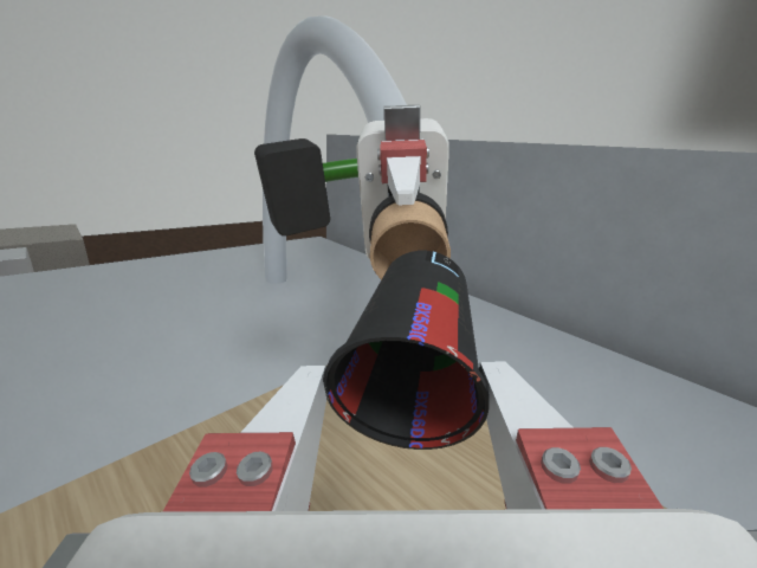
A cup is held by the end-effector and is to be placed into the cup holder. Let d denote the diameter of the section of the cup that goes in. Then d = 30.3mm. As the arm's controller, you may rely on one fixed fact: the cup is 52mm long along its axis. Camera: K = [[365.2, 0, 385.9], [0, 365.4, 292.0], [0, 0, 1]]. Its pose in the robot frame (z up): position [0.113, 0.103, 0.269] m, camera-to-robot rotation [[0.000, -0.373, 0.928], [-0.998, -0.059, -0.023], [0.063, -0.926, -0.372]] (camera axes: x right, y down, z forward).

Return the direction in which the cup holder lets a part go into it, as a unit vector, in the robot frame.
[0.97, 0.00, 0.22]
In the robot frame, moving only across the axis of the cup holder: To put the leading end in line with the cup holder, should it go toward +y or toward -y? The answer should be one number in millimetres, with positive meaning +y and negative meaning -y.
+3.4
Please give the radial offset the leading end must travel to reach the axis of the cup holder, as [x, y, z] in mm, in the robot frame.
[1.4, 3.4, -6.0]
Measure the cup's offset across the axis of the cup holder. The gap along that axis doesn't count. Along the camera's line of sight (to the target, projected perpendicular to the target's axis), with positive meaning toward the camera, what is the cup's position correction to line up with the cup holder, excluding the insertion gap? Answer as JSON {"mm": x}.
{"mm": -5.3}
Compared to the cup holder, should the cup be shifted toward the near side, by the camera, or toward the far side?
Toward the far side, 5.3 mm.
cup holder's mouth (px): (410, 256)
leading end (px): (424, 287)
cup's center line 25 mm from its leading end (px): (415, 331)
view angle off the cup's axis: 34°
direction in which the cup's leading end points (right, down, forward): [0.19, -0.57, 0.80]
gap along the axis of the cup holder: 33.1 mm
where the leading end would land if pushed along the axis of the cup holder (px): (419, 245)
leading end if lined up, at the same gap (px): (413, 300)
